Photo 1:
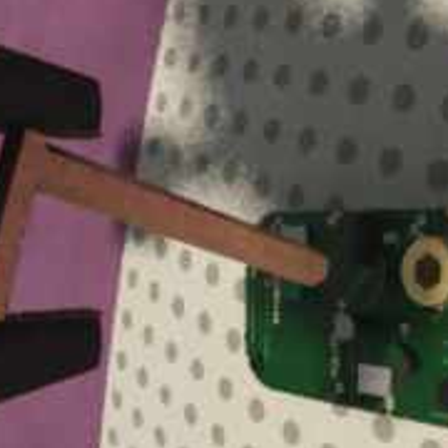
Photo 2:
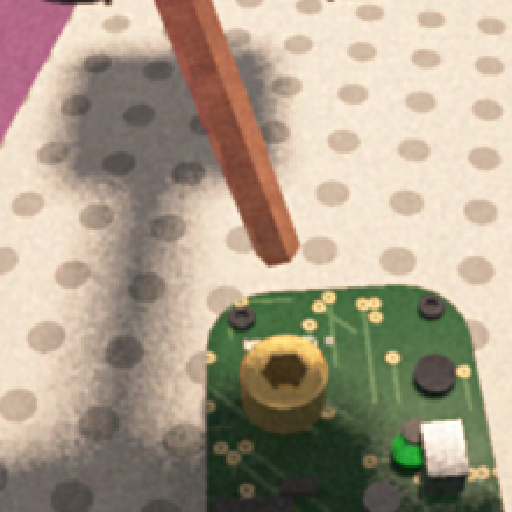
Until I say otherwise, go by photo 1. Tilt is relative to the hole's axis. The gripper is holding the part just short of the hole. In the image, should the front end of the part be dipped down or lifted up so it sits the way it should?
up
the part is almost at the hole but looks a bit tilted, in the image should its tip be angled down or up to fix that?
its tip should be angled up.
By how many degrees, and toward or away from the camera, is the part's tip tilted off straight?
5.1 degrees, away from the camera.
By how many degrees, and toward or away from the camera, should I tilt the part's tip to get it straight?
5.1 degrees, toward the camera.
